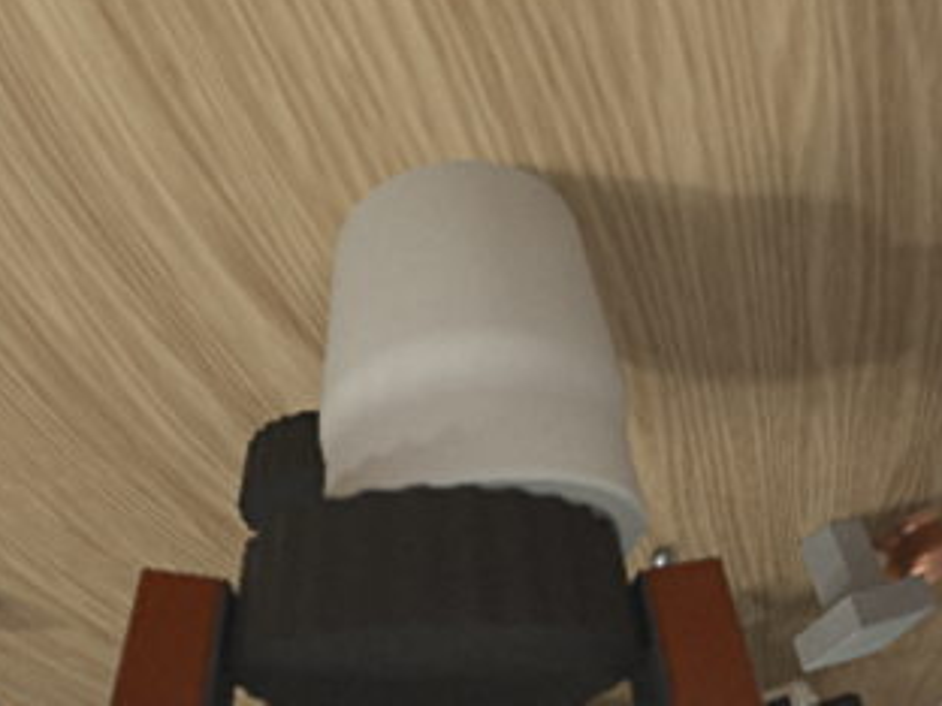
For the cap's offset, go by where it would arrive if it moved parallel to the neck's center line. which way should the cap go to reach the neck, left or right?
right
